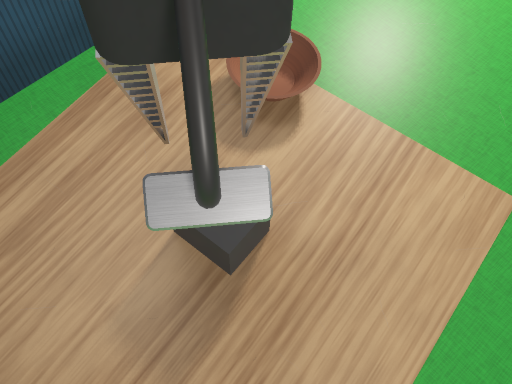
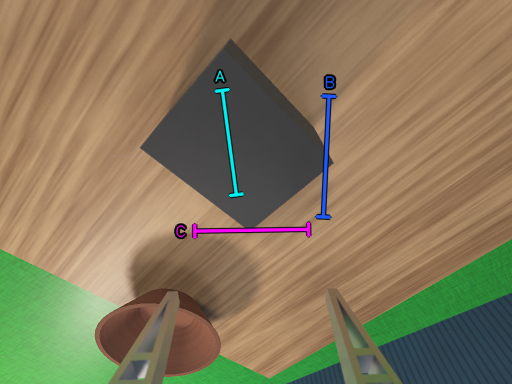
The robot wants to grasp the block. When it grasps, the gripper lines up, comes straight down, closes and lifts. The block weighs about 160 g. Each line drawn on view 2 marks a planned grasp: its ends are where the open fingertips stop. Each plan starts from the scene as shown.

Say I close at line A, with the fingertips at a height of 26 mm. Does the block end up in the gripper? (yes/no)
no

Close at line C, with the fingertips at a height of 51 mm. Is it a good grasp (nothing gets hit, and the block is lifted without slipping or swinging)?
No
